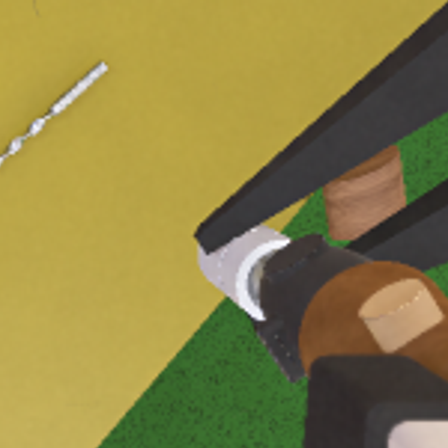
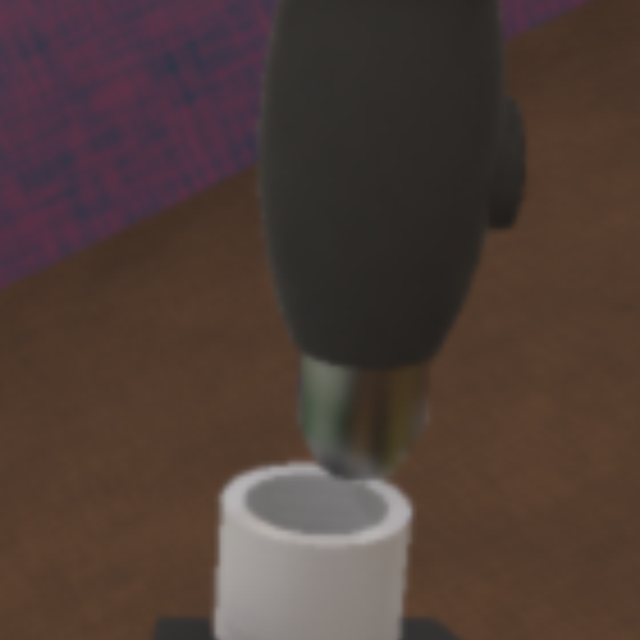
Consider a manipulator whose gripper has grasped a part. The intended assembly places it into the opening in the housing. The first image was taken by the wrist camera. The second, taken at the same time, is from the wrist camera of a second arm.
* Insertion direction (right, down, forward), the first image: [0.00, -0.22, 0.98]
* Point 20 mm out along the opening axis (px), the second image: (338, 209)
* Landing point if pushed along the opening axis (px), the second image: (354, 503)
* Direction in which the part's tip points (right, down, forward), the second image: [0.02, 0.92, 0.40]
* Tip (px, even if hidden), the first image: (275, 272)
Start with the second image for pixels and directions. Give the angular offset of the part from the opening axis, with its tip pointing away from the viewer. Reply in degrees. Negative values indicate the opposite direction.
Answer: 1
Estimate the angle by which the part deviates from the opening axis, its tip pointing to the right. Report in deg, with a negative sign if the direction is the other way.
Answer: 1
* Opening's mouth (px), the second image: (316, 503)
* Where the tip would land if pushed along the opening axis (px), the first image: (270, 268)
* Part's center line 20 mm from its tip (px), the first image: (326, 304)
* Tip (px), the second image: (358, 464)
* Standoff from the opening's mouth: 3 mm
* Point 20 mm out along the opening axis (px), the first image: (326, 314)
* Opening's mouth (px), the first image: (279, 282)
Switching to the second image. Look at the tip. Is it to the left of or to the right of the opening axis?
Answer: Right
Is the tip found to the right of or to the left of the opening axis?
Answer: Right
